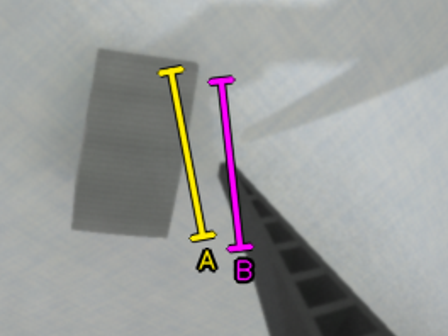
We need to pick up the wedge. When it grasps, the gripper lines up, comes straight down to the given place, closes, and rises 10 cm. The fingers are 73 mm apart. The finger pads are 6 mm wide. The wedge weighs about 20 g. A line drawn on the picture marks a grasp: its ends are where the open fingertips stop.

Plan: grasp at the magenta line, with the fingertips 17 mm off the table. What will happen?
The fingers miss it, and close on air.
